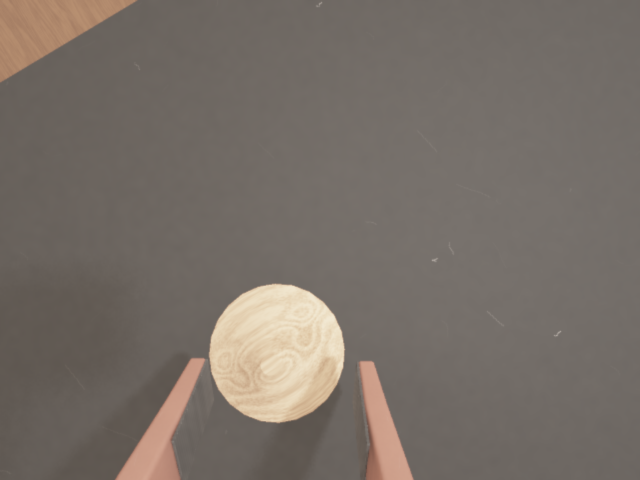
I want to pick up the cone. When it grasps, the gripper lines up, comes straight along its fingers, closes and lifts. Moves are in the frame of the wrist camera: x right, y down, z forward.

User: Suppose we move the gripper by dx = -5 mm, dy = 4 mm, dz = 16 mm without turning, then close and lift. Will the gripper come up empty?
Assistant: Yes

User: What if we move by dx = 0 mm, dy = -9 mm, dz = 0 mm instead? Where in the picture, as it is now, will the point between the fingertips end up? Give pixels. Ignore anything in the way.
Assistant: [282, 360]

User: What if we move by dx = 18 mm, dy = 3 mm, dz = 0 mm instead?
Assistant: [325, 388]

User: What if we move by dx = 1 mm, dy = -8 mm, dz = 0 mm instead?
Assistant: [286, 361]

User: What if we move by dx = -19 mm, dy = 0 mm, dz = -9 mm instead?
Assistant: [231, 390]
